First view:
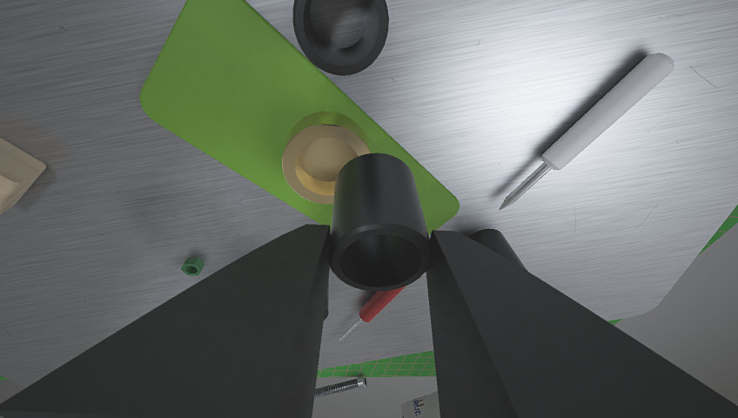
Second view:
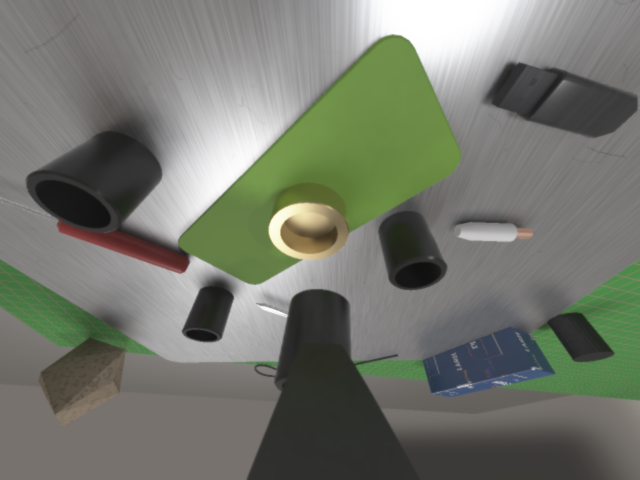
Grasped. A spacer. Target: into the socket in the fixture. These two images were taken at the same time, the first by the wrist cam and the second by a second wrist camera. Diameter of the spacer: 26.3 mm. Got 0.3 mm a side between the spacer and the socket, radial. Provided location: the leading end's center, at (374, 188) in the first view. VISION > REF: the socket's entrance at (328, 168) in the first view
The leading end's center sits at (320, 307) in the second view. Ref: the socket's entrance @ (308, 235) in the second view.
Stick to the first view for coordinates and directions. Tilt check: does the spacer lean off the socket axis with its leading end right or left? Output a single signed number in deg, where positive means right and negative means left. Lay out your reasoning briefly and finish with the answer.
Leading end at (374, 188)
30 mm back along its center line: (380, 259)
If it were straight, that would be at (388, 252)
The difference has a component of 7.9 px left
At about 3.96 px/mm, that's 7.9 / 3.96 = 2.0 mm
Its back end leans asin(2.0 / 30) = 4° that way, so its leading end points right
Answer: 4
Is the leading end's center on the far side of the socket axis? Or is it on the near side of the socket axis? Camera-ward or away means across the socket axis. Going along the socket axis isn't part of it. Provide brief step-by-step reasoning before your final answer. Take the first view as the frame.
The first view: leading end at (374, 188), socket at (328, 168)
The second view: leading end at (320, 307), socket at (308, 235)
Let g be the gap along the axis, d the offset away from the first view's camera, and s the offset to the right in the first view
s ≈ 16.4 mm
In the first view it looks 5.8 mm out along the axis: 0.48 g + 0.87 d - 0.12 s = 5.8
In the second view it looks 30.9 mm out along the axis: 0.7 g + 0.02 d + 0.71 s = 30.9
Solving: g = 27.7 mm, d = -6.3 mm
Answer: Near side
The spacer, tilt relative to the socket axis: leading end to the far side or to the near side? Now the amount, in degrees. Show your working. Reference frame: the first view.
Leading end at (374, 188)
30 mm back along its center line: (380, 259)
If it were straight, that would be at (388, 252)
The difference has a component of 5.9 px to the far side
At about 2.79 px/mm, that's 5.9 / 2.79 = 2.1 mm
Its back end leans asin(2.1 / 30) = 4° that way, so its leading end points to the near side
Answer: 4 deg to the near side
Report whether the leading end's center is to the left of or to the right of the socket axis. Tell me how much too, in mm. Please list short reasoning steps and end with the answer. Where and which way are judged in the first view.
Leading end at (374, 188), socket at (328, 168)
Gap along the axis ≈ 27.6 mm
Pushed straight in, it lands at (367, 151)
Its miss has a component of 40.3 px right
Scale that way ≈ 2.45 px/mm
Offset = 40.3 / 2.45 = 16.4 mm
Answer: 16.4 mm right
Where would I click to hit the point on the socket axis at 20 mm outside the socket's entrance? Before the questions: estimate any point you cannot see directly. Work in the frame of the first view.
(327, 195)
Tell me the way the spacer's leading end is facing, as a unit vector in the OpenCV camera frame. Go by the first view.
[-0.03, -0.67, 0.74]
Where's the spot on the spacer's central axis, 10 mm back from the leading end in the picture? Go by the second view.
(318, 329)
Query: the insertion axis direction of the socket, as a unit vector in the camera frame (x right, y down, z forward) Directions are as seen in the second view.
[0.01, -0.72, 0.69]
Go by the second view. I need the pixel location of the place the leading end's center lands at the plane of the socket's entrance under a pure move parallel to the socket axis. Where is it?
(320, 258)
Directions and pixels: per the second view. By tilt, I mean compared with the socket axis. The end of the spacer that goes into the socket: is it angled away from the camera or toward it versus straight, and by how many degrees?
Away from the camera, 4°
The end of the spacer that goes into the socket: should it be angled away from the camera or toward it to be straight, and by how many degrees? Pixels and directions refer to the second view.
Toward the camera, 4°
